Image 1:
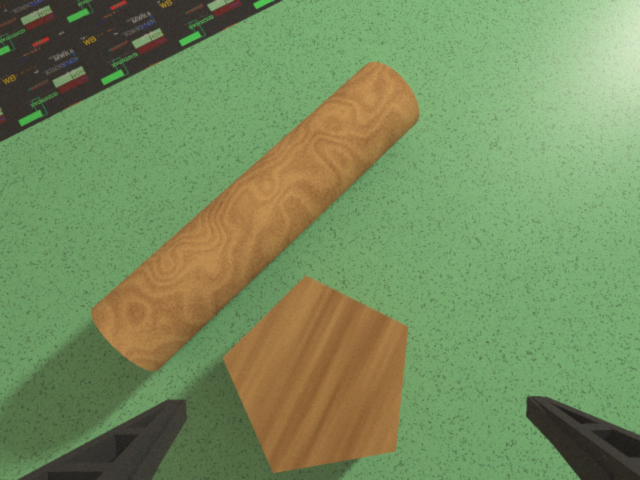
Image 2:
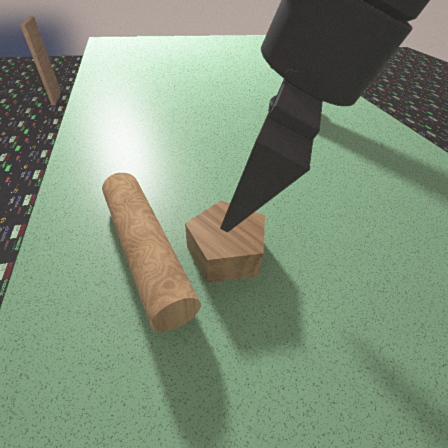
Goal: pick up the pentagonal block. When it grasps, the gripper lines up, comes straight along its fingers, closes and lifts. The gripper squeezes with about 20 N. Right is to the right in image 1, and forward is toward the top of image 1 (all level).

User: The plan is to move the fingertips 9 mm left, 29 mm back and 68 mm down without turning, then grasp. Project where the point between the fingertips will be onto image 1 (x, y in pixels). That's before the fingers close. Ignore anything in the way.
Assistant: (323, 456)

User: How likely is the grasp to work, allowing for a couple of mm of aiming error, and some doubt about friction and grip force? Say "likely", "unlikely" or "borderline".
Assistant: unlikely

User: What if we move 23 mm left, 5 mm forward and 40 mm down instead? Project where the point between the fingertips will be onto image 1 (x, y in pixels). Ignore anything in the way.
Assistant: (287, 379)

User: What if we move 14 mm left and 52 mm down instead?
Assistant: (312, 390)

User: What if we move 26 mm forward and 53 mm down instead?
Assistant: (345, 326)

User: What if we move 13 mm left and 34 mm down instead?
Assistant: (313, 395)

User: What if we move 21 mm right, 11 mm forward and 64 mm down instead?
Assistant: (391, 360)

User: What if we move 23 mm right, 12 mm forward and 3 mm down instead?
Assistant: (429, 364)
